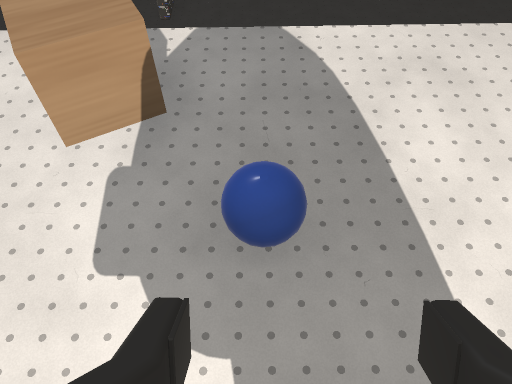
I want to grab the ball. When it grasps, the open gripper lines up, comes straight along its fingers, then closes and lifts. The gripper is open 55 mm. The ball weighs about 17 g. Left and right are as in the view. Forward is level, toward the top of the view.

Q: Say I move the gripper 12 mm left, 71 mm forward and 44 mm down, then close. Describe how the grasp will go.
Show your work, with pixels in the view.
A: Open fingertips: (192, 197) and (319, 198)
Their height above the table: 25 mm
Way in: clear.
The fingers overlap it by 15 mm from their tips.
Width at the pads: 36 mm
Once gripped, the pads press on it about 15° from head-on.
Weight: about 17 g
Center of mass: (263, 204)
The pads can hold that.
Answer: It's held firmly, and lifts cleanly.

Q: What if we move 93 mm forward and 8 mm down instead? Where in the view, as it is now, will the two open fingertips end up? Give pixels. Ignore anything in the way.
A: (216, 99) and (355, 99)

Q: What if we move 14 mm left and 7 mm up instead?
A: (125, 317) and (368, 319)

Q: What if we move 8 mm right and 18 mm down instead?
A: (227, 349) and (427, 352)
